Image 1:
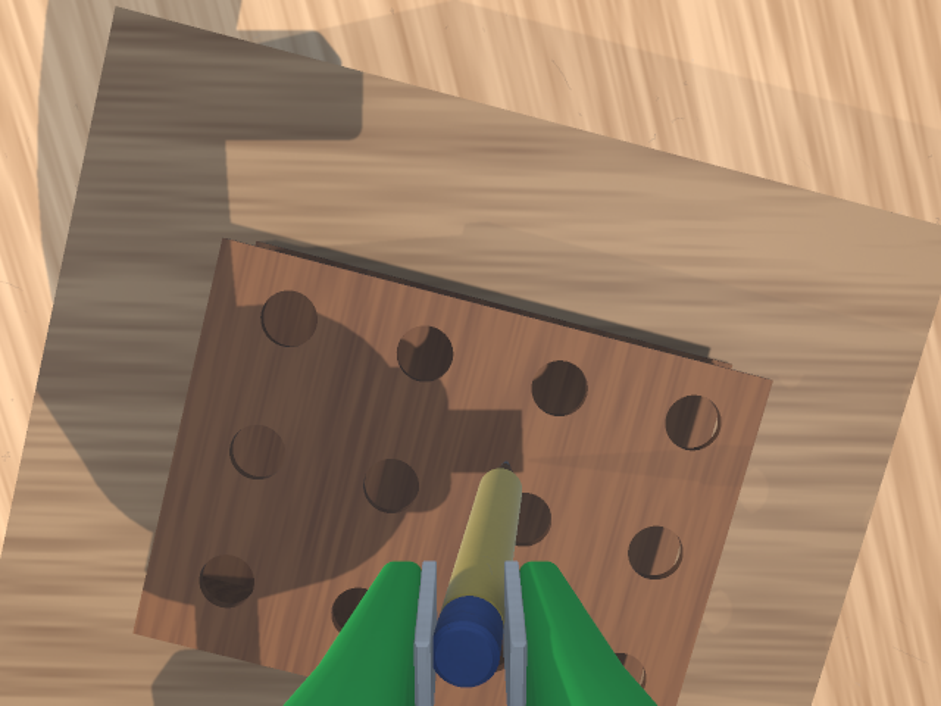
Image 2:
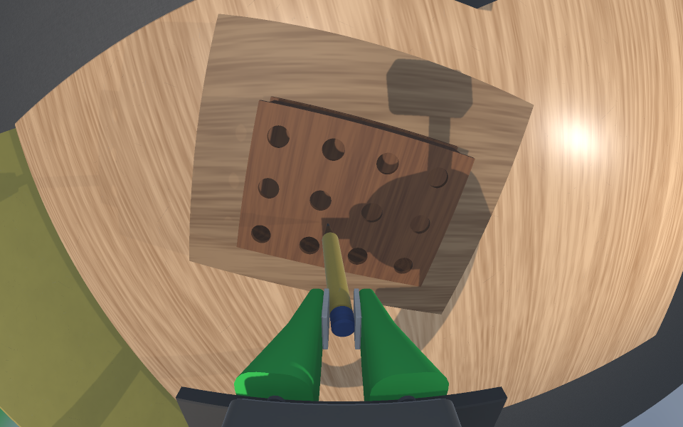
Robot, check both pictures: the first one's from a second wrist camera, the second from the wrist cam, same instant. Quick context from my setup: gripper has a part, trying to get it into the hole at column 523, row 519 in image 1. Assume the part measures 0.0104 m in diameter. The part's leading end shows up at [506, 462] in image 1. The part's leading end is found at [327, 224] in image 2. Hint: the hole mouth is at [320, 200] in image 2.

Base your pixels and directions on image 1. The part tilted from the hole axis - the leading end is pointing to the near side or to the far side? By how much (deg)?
near side, 1 deg
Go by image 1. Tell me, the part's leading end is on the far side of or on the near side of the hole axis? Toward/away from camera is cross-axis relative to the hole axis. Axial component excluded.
near side
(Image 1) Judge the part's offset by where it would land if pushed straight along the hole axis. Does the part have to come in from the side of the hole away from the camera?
No
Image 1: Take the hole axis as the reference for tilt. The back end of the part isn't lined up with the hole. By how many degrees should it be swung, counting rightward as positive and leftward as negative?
+6°
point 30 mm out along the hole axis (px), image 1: [531, 556]
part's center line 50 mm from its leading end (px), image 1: [492, 525]
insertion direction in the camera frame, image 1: [0.00, -0.10, 0.99]
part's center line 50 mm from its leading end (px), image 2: [333, 260]
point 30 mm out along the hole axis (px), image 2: [317, 219]
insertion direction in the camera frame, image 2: [0.00, -0.42, 0.91]
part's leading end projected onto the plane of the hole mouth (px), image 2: [328, 222]
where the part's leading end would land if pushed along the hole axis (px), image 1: [506, 460]
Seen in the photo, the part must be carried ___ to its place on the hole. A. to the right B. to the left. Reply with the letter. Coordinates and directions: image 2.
B
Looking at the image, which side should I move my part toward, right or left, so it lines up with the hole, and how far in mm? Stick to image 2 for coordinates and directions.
Left, 7.1 mm
